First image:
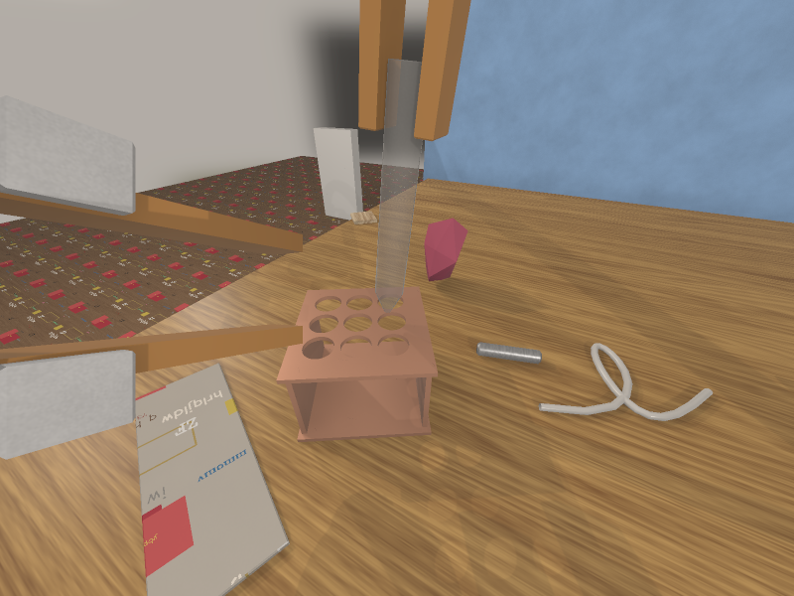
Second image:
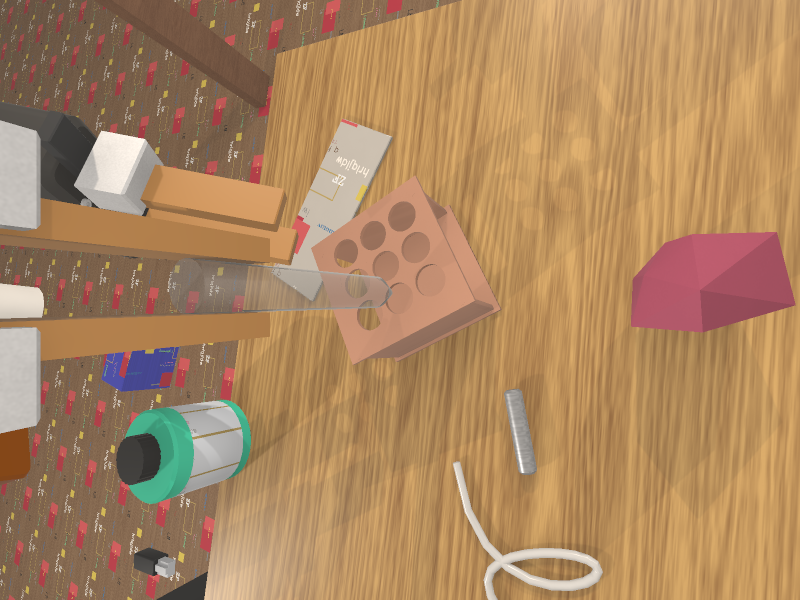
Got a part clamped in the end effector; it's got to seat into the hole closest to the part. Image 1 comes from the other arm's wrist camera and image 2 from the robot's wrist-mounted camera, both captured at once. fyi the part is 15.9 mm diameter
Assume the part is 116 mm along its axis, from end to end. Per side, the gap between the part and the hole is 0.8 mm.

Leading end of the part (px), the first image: (387, 310)
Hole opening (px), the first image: (391, 320)
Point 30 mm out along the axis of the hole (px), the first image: (391, 278)
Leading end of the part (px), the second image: (389, 292)
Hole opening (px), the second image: (398, 298)
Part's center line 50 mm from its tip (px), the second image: (331, 290)
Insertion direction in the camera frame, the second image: [0.46, 0.10, 0.88]
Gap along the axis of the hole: 8 mm
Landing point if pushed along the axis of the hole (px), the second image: (396, 294)
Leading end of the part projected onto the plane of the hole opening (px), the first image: (387, 321)
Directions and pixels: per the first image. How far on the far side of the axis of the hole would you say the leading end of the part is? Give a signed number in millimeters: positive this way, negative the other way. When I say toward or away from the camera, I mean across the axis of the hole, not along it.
-1
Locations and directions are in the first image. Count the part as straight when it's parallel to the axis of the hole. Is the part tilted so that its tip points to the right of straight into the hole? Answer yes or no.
no
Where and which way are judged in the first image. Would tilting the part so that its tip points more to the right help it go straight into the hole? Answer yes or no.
yes
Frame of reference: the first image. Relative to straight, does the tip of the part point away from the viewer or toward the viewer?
away
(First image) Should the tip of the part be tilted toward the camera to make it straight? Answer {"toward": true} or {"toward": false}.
{"toward": true}
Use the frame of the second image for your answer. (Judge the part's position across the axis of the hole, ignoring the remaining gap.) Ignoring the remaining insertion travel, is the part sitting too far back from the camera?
Yes.
